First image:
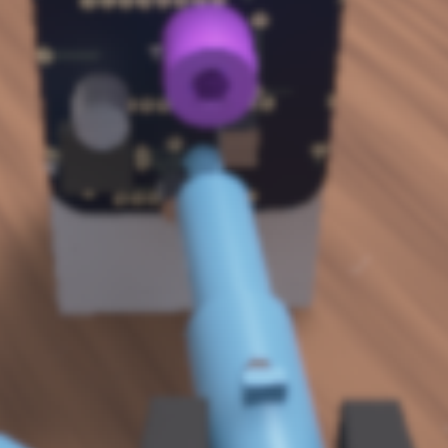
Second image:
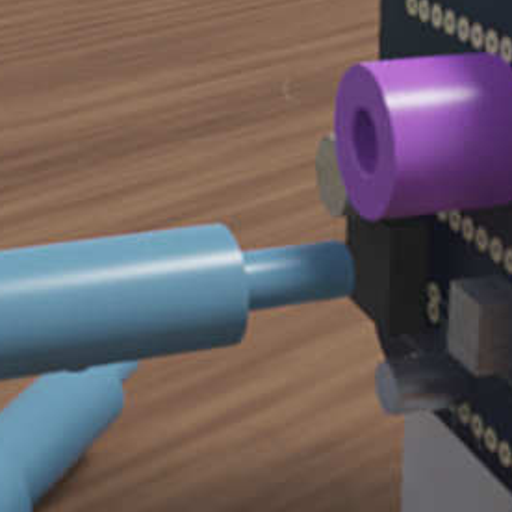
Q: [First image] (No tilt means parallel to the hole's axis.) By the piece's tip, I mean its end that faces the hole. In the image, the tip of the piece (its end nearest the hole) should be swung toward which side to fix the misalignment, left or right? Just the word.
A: right
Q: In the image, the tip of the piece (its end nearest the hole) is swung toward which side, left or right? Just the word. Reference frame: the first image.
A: left
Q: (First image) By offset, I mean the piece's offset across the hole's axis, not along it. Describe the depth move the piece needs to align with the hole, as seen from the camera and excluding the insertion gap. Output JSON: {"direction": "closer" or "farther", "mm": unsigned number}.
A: {"direction": "closer", "mm": 10}
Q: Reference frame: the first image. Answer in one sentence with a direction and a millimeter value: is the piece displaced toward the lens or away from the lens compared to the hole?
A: It is displaced 10 mm away from the lens.
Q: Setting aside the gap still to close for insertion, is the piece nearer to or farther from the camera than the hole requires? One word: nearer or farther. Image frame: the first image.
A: farther
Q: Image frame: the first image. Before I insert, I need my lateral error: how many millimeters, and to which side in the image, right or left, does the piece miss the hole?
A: 2 mm, left
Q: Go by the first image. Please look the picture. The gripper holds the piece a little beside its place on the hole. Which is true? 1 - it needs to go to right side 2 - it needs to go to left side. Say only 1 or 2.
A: 1
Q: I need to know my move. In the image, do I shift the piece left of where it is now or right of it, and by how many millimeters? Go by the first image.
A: Right of it, 2 mm
